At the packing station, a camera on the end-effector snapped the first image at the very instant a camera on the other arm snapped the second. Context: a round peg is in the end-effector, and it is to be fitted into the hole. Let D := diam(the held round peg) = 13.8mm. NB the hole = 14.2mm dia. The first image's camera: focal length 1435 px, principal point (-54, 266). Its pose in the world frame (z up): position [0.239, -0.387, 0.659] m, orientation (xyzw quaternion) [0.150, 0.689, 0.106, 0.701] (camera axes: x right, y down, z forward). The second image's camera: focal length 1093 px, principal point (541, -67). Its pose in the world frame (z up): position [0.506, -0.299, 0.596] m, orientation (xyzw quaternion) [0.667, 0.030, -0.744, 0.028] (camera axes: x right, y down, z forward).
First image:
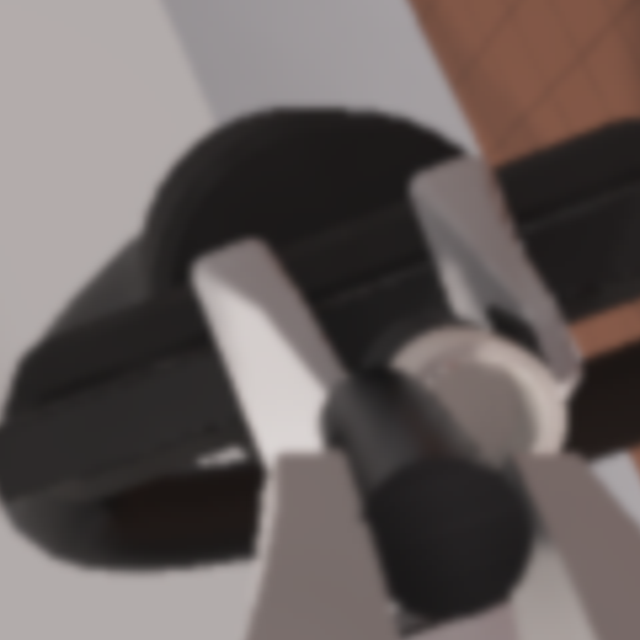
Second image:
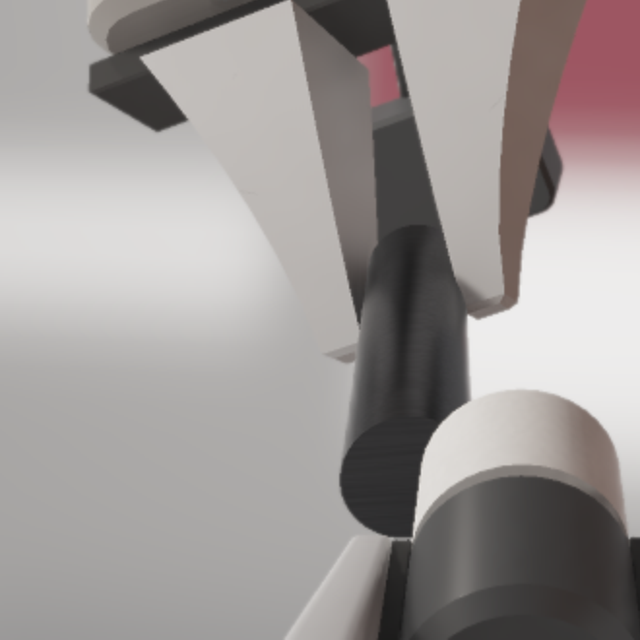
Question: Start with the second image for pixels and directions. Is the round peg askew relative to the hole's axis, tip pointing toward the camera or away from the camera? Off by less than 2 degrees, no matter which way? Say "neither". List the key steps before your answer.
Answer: Tip at (407, 478)
30 mm back along its center line: (414, 324)
If it were straight, that would be at (431, 313)
The difference has a component of 11.7 px away from the camera
At about 6.99 px/mm, that's 11.7 / 6.99 = 1.7 mm
Its back end leans asin(1.7 / 30) = 3° that way, so its tip points toward the camera
So: Toward
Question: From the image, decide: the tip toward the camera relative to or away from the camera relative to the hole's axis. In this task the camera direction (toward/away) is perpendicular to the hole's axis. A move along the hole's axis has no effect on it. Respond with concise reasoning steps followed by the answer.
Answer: The second image: tip at (407, 478), hole at (520, 477)
The first image: tip at (380, 426), hole at (480, 421)
Let g be the gap along the axis, d the offset away from the second image's camera, and s the offset to the right in the second image
s ≈ -11.0 mm
In the second image it looks 0.0 mm out along the axis: 0.63 g - 0.77 d - 0.06 s = 0.0
In the first image it looks -7.5 mm out along the axis: 0.33 g - 0.86 d + 0.39 s = -7.5
Solving: g = 6.6 mm, d = 6.3 mm
So: Away
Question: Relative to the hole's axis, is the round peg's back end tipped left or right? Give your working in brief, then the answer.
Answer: Tip at (407, 478)
30 mm back along its center line: (414, 324)
If it were straight, that would be at (431, 313)
The difference has a component of 15.8 px left
At about 7.8 px/mm, that's 15.8 / 7.8 = 2.0 mm
Its back end leans asin(2.0 / 30) = 4° that way, so its tip points right
So: Left
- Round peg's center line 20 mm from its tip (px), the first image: (403, 468)
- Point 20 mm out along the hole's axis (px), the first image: (533, 465)
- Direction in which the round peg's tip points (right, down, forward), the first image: [0.18, -0.10, 0.98]
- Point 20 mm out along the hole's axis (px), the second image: (520, 352)
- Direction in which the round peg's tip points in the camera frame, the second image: [0.09, 0.17, -0.98]
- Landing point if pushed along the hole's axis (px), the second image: (400, 527)
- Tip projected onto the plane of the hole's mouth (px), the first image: (368, 413)
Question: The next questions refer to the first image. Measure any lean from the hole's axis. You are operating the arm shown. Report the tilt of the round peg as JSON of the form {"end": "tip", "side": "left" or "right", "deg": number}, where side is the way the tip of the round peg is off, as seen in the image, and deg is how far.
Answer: {"end": "tip", "side": "right", "deg": 5}
